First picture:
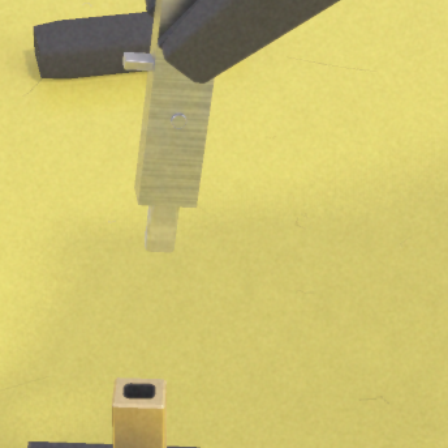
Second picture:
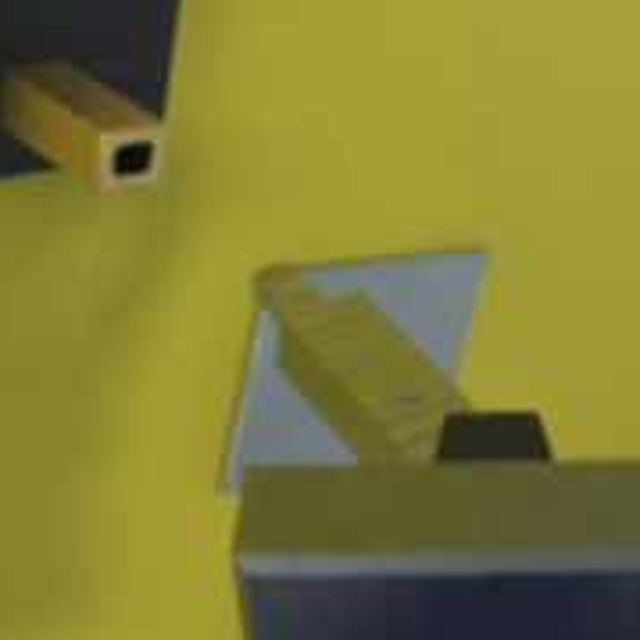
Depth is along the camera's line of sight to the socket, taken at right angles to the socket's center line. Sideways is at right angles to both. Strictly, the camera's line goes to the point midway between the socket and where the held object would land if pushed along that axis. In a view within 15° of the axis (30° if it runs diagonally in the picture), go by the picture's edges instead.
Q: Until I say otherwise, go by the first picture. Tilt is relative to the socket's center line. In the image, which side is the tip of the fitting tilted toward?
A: Left
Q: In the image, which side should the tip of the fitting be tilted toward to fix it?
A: Right
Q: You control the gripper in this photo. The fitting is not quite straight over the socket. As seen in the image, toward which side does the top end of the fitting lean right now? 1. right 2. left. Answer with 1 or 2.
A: 1
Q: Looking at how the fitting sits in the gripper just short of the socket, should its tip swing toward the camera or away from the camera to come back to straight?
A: Its tip should swing 7.6° away from the camera.
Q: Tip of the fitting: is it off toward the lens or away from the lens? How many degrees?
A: Toward the lens, 7.6°
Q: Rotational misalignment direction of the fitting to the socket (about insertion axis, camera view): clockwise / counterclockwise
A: counterclockwise
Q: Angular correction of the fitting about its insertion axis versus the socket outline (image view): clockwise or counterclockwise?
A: clockwise
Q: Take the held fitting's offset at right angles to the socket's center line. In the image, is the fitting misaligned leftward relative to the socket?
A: No
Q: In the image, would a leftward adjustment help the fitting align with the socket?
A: Yes
